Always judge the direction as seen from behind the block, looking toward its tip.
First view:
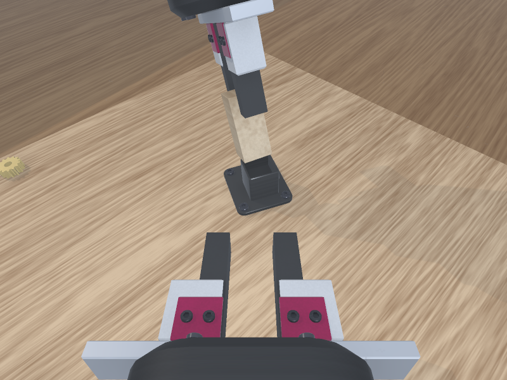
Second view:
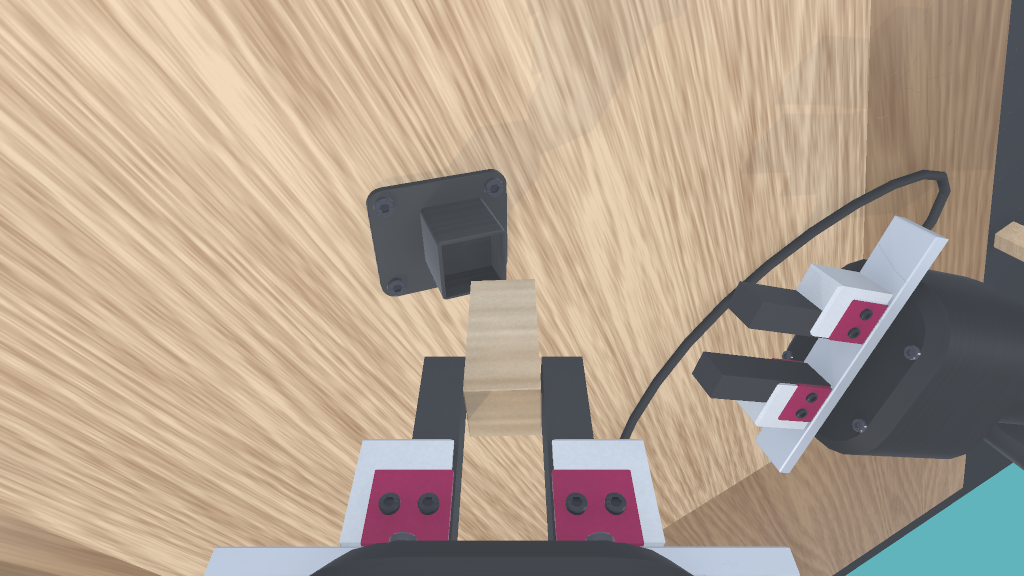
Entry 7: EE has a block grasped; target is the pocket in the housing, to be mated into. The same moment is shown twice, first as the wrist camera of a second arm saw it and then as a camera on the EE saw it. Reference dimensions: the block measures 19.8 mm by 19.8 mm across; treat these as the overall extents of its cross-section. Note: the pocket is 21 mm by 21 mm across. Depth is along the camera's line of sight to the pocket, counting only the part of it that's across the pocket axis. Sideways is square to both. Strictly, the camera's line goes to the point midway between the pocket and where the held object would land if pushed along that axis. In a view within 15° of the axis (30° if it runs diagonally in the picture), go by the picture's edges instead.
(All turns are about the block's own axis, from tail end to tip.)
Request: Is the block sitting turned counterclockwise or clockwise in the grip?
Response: counterclockwise
